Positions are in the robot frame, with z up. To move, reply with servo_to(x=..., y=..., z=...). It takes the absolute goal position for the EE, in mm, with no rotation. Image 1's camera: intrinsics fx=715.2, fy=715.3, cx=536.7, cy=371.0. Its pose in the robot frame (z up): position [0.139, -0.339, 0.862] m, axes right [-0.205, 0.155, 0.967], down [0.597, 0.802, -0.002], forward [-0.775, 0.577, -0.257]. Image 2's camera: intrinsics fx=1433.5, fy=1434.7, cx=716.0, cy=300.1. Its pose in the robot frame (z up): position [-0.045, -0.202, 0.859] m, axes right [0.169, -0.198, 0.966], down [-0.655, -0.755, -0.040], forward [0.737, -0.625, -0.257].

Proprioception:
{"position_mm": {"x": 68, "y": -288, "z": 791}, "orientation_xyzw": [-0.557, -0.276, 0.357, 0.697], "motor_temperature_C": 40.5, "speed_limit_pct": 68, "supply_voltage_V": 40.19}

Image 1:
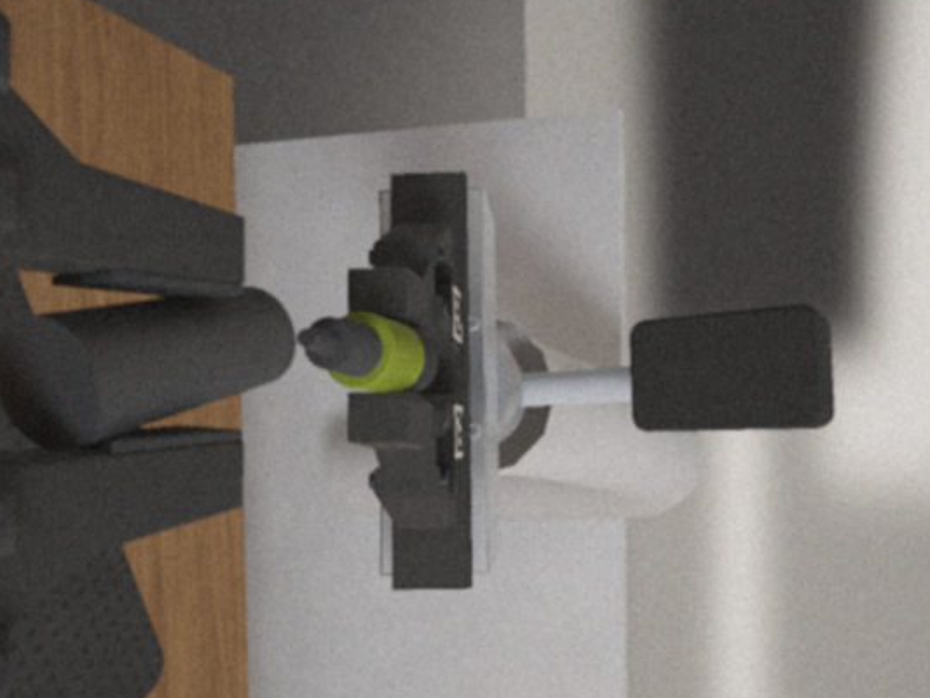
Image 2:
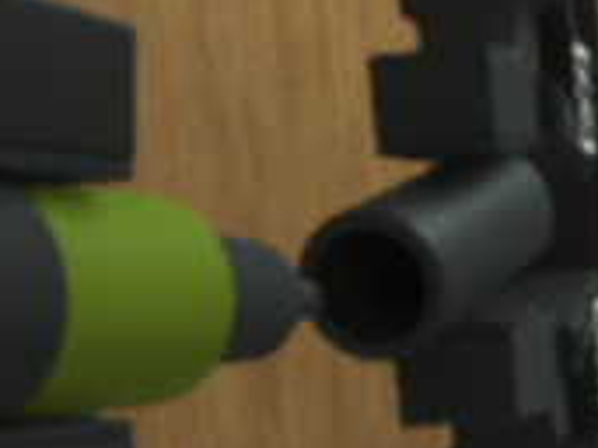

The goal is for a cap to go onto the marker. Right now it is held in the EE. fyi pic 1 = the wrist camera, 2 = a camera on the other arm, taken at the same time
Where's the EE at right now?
{"x": 68, "y": -288, "z": 791}
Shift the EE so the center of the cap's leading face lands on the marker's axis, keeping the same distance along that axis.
servo_to(x=67, y=-289, z=792)
